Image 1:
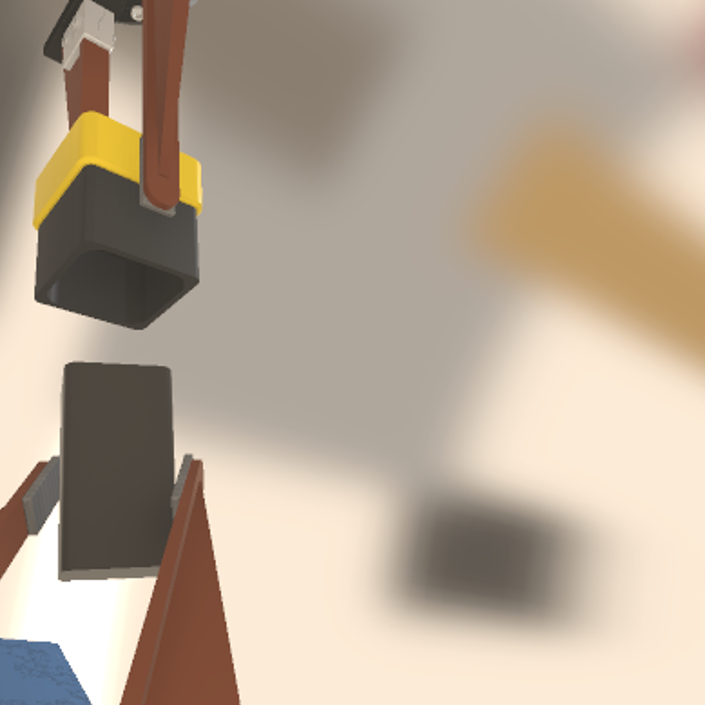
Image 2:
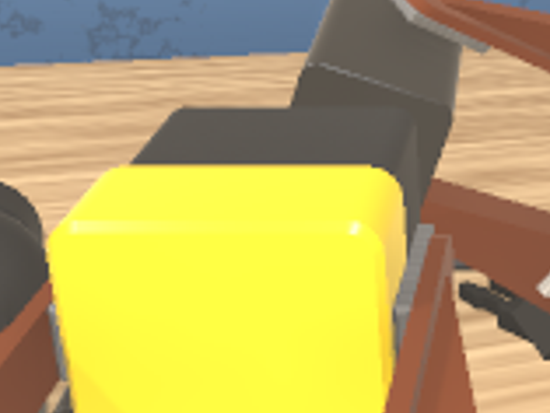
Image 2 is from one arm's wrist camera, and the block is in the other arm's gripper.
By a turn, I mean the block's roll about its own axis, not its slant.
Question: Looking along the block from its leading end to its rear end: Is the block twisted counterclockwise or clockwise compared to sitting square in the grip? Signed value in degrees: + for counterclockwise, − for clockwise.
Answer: 20
